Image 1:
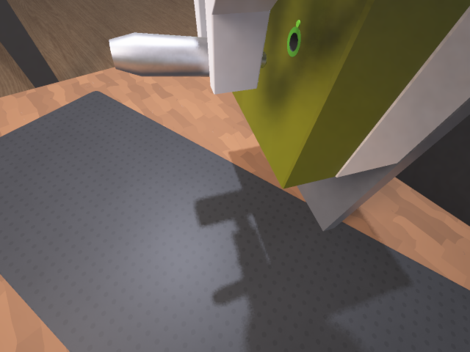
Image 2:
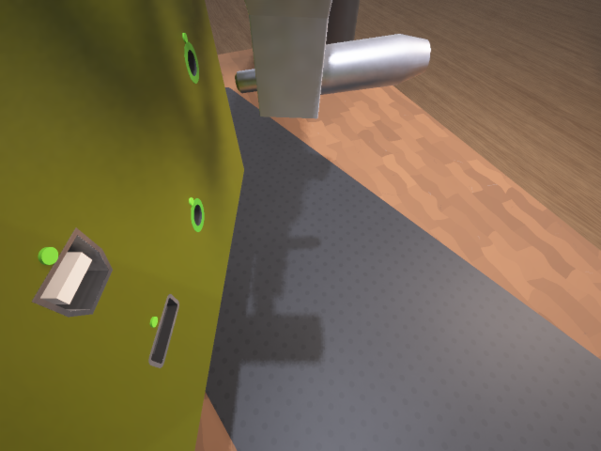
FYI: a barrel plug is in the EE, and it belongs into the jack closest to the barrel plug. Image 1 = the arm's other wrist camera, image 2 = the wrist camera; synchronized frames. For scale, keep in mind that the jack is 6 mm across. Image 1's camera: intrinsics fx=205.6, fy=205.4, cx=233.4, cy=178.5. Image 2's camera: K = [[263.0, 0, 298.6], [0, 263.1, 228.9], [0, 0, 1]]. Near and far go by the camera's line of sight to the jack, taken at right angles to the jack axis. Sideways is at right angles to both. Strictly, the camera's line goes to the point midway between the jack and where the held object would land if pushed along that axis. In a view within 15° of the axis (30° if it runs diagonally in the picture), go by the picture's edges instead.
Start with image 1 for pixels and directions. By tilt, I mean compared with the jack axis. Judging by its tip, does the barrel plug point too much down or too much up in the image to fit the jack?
down
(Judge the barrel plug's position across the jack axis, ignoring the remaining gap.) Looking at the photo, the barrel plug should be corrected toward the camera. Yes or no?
Yes
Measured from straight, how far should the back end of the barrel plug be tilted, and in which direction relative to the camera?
4°, away from the camera
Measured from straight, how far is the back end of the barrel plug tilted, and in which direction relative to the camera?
4°, toward the camera
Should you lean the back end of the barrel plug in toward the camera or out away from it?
away
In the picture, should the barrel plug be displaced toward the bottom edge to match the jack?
No
